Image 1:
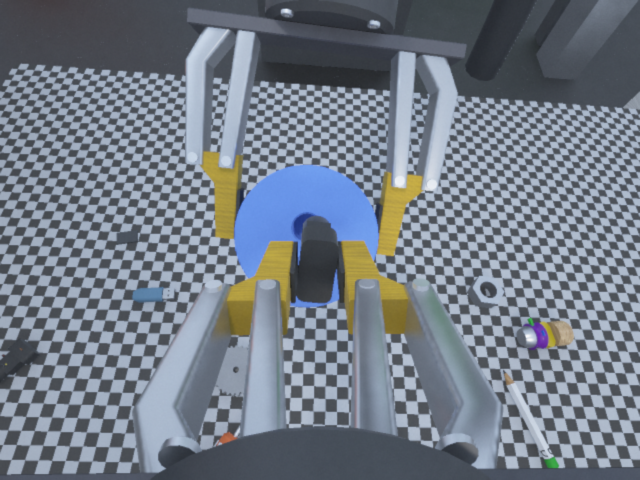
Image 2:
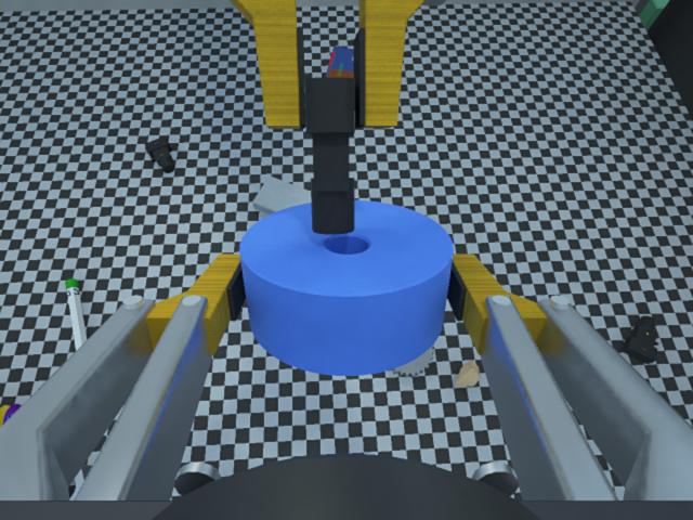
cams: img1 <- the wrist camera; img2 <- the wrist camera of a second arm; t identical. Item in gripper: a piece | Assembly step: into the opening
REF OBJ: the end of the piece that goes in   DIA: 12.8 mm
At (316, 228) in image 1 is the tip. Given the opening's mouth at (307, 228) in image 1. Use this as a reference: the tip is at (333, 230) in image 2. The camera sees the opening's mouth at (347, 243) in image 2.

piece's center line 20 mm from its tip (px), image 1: (316, 247)
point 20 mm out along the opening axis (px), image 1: (306, 234)
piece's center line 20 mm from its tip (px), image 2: (332, 161)
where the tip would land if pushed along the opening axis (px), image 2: (333, 244)
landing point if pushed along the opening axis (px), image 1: (316, 227)
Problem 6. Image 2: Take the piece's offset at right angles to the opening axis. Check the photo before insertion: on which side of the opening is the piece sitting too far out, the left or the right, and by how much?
The left, 4.2 mm
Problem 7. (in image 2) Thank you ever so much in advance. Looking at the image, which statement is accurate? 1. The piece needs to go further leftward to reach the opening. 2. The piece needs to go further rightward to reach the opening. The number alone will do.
2
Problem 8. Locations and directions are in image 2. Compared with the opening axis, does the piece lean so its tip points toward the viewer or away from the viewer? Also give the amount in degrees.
15.0 deg toward
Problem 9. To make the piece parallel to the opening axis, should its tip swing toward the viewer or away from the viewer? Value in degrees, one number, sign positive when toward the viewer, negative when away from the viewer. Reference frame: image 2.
-15.0
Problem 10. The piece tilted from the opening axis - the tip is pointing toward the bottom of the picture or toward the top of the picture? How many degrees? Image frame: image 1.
15.0 deg up
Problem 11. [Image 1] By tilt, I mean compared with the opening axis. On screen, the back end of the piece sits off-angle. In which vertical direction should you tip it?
Up
